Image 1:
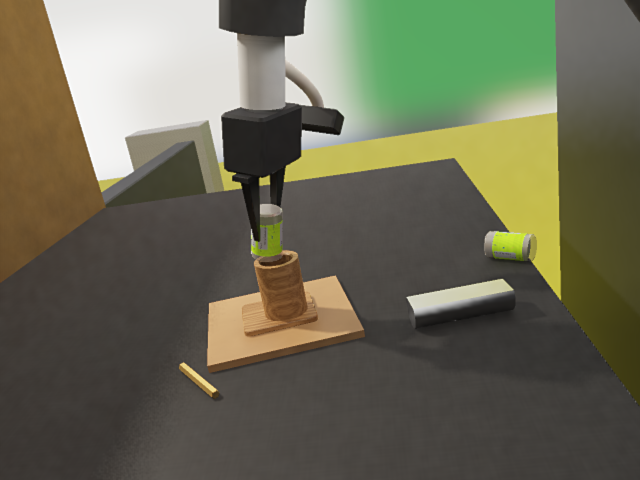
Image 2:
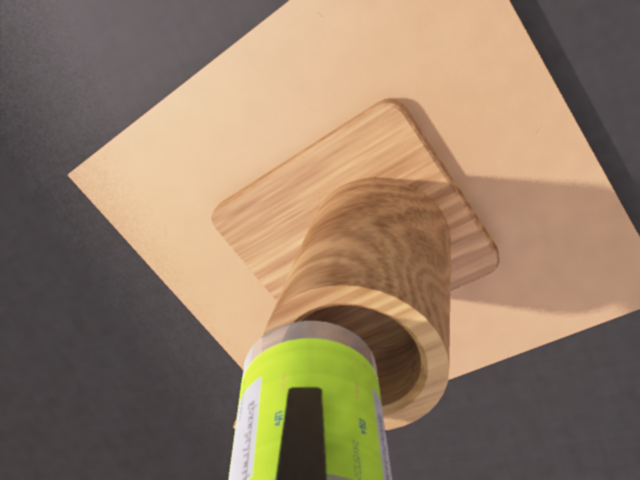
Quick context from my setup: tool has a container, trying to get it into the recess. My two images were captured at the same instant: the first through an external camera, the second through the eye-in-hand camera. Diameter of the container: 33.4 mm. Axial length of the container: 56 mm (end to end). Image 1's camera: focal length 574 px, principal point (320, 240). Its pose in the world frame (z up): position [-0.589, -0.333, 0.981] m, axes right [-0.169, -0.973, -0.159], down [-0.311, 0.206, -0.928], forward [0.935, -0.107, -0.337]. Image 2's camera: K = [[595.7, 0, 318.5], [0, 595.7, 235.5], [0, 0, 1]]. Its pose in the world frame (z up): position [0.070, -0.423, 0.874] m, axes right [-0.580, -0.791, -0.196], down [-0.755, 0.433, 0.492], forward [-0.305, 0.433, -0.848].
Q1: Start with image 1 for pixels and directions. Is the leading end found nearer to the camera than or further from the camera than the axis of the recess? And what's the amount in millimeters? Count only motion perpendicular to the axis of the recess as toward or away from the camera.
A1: Further, 6 mm
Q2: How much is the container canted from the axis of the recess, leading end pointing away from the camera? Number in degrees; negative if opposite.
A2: 7.5
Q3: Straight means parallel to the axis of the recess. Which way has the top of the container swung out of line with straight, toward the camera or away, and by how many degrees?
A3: Toward the camera, 7.5°
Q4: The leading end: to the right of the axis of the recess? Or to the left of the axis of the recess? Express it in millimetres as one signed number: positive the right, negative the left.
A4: -9
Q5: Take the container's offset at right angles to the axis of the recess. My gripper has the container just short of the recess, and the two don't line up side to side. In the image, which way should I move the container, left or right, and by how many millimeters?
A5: Right, 9 mm
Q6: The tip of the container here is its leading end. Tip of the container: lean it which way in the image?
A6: Right
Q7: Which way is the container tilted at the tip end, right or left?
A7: Left
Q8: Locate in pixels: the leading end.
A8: (267, 256)
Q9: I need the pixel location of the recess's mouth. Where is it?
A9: (275, 259)
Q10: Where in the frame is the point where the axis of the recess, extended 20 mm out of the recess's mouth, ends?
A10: (272, 242)
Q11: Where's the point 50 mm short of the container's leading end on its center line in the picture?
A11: (266, 214)
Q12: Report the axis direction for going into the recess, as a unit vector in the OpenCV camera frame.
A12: [0.16, 0.93, 0.34]
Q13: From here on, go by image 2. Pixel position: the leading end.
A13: (310, 367)
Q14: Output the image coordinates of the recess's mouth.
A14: (352, 363)
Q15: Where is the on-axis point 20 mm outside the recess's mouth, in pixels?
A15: (339, 423)
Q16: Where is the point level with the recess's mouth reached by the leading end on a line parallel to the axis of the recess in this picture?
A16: (312, 358)
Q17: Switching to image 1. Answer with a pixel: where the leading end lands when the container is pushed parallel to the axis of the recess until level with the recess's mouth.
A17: (267, 258)
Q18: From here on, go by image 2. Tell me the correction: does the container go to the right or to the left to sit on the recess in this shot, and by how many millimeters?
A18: To the right, 10 millimeters
